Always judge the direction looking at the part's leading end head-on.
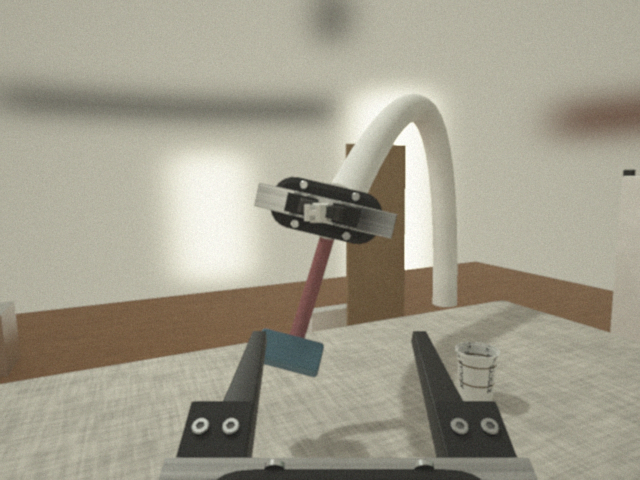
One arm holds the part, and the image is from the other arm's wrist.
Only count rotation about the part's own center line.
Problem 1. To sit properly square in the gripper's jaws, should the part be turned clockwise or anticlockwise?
clockwise
